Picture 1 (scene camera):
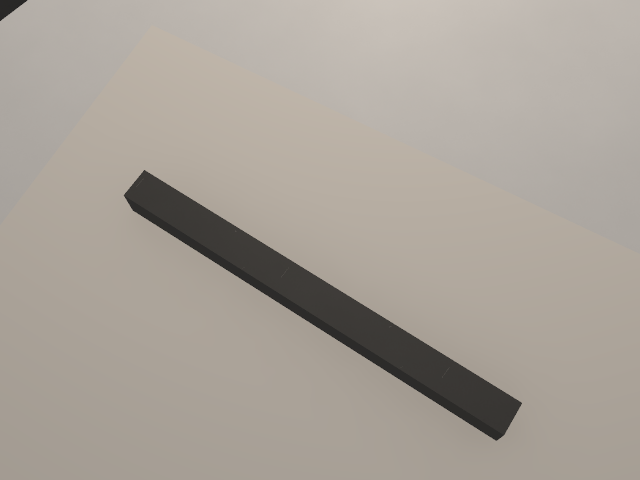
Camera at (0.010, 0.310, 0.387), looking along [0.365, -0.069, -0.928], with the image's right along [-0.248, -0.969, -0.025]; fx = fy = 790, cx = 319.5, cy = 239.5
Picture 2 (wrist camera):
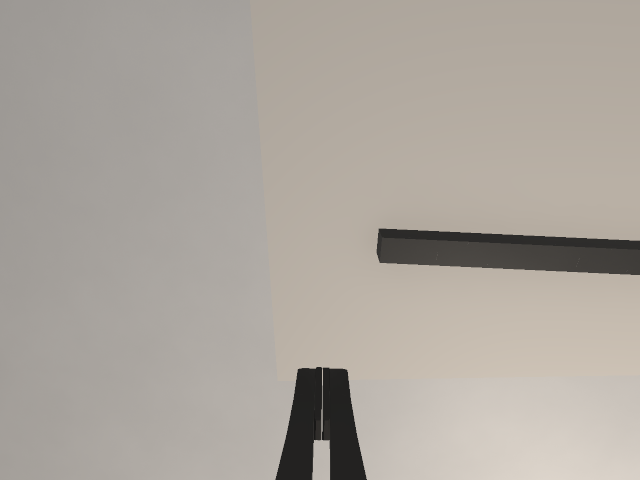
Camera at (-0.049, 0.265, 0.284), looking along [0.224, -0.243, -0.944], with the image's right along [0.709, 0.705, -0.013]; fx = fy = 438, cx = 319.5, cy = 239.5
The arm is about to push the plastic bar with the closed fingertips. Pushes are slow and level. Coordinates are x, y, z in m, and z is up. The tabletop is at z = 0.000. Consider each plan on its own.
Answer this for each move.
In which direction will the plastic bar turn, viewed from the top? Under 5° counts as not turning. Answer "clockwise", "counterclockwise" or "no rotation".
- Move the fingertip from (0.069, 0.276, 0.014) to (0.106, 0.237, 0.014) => counterclockwise
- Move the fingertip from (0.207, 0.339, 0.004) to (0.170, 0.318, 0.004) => no rotation
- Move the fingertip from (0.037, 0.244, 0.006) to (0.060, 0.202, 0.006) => counterclockwise
